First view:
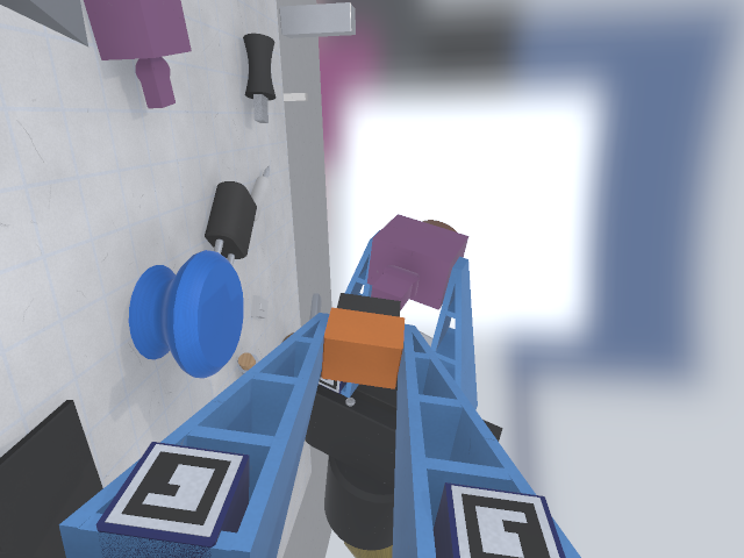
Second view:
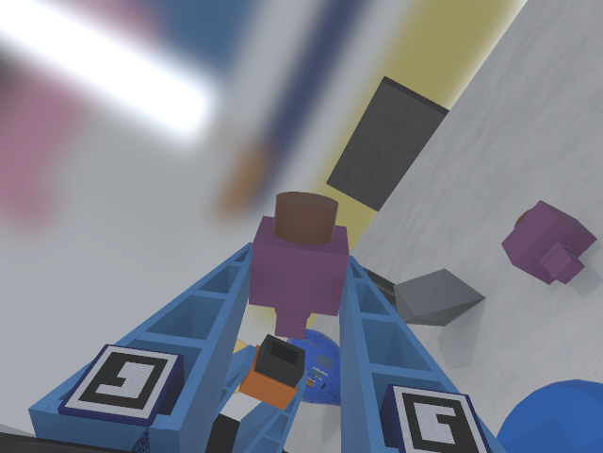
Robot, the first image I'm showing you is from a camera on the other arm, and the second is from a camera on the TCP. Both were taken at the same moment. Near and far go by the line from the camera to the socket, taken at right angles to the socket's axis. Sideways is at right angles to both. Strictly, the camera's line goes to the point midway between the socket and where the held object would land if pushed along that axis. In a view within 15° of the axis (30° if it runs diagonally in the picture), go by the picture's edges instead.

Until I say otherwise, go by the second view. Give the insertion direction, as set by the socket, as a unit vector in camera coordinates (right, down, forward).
[-0.45, 0.80, 0.40]
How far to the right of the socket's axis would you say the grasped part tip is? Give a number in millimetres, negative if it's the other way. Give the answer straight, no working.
-3.3
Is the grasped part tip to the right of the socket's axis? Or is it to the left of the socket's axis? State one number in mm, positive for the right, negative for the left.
-3.3
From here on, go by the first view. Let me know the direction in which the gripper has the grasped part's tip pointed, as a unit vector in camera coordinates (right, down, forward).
[-0.44, 0.47, -0.76]
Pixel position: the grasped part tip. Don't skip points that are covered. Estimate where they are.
(385, 299)
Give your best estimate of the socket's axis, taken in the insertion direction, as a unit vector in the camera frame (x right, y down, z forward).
[-0.10, 0.57, -0.81]
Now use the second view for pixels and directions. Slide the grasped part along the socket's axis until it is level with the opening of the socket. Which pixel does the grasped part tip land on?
(273, 358)
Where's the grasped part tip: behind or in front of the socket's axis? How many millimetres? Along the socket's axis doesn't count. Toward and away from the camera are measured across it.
7.4 mm in front
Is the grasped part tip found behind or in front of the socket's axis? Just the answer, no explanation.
In front
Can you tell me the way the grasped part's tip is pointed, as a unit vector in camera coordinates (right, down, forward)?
[-0.11, 0.90, 0.43]
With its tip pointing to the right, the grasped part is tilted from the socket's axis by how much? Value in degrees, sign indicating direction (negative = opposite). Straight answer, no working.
19
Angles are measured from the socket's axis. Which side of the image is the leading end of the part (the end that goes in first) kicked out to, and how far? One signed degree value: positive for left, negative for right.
-19°
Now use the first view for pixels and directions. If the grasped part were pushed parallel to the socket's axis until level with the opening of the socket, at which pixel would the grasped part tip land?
(381, 329)
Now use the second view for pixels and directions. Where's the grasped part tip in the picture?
(289, 332)
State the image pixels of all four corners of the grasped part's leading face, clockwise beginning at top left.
(277, 325), (304, 328), (303, 339), (275, 336)
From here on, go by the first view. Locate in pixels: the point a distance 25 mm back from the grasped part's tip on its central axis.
(409, 269)
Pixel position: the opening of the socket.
(368, 314)
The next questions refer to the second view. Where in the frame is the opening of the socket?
(285, 353)
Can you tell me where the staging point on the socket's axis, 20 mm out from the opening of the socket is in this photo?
(305, 323)
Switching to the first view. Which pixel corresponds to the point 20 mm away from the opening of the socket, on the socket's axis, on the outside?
(373, 280)
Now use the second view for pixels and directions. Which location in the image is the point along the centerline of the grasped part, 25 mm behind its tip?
(296, 284)
